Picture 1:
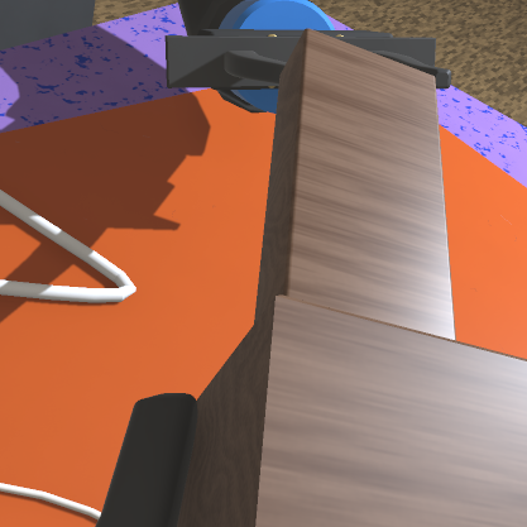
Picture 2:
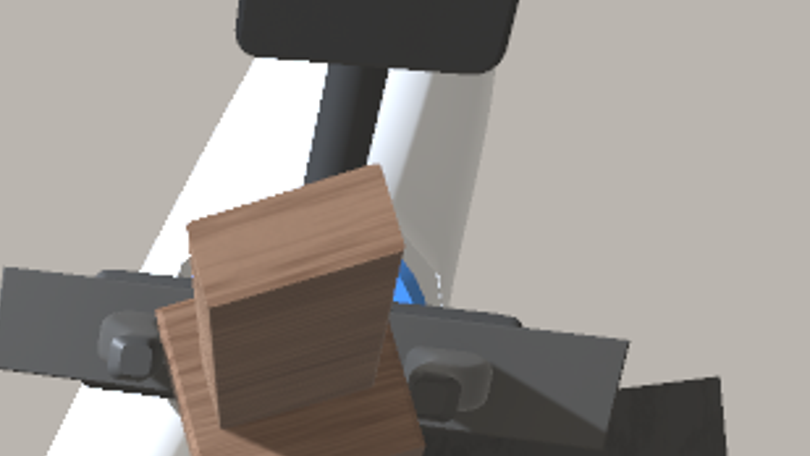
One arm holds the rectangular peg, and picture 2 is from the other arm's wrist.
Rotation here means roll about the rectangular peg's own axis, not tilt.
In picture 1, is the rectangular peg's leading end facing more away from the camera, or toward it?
Away
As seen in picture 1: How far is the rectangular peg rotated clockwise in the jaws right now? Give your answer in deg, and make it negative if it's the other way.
25
